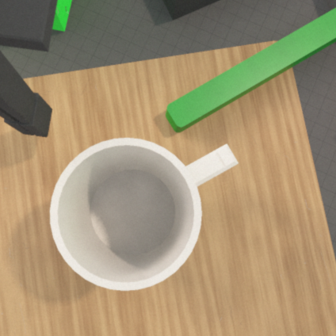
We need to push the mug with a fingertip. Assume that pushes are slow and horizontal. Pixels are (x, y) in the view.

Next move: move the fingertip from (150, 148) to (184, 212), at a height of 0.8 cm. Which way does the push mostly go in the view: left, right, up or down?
down

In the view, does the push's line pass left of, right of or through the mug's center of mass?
Right of it

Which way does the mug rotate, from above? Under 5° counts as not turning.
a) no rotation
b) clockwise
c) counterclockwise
b
